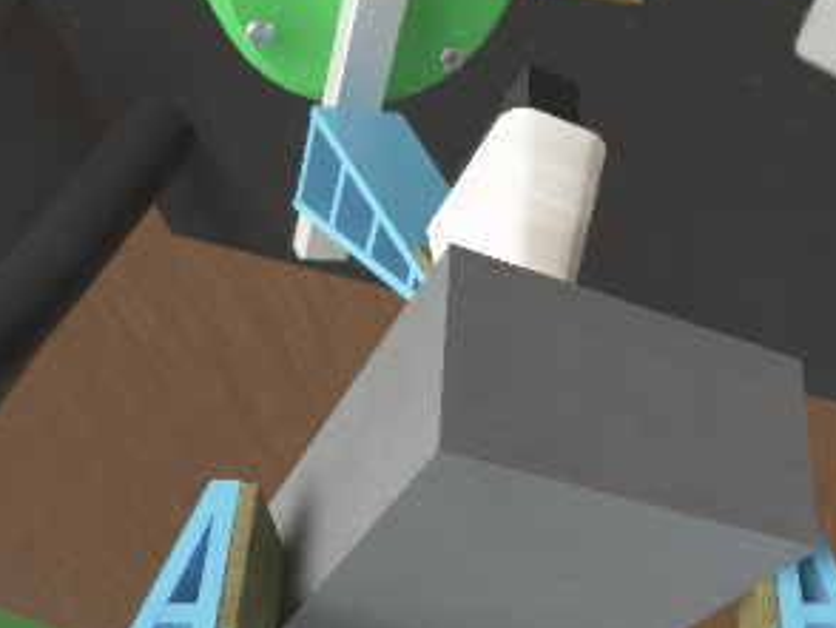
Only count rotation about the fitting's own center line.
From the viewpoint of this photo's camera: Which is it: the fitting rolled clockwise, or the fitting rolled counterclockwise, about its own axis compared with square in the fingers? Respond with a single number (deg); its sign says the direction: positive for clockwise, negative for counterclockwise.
+28
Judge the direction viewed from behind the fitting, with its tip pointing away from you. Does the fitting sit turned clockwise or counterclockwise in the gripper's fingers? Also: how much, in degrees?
clockwise, 28 deg
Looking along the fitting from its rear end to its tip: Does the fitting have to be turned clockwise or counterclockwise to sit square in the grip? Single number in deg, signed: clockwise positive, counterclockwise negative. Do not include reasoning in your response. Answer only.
-28
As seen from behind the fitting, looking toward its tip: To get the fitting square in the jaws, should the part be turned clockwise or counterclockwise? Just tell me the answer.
counterclockwise
